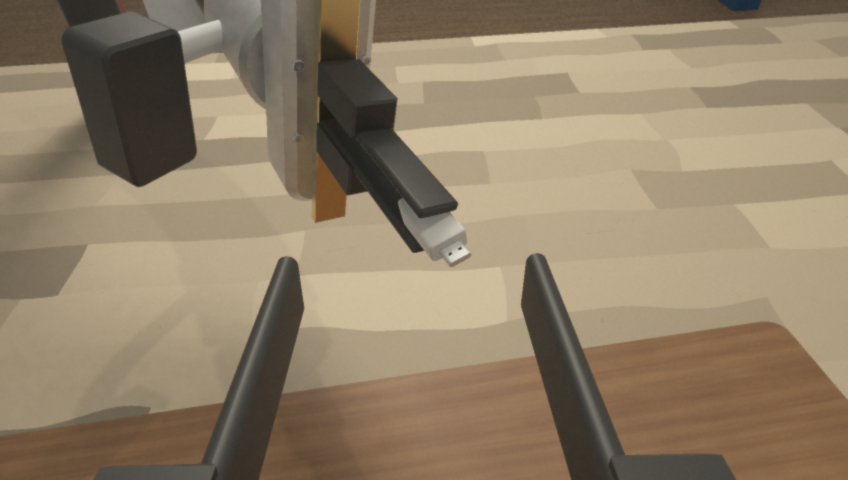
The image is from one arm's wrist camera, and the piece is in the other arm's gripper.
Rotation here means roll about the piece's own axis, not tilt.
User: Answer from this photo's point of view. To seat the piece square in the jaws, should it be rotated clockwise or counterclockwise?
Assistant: clockwise
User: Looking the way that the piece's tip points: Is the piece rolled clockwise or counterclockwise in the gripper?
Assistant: clockwise
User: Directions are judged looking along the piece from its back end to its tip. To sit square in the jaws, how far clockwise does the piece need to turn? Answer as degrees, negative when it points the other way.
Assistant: -20
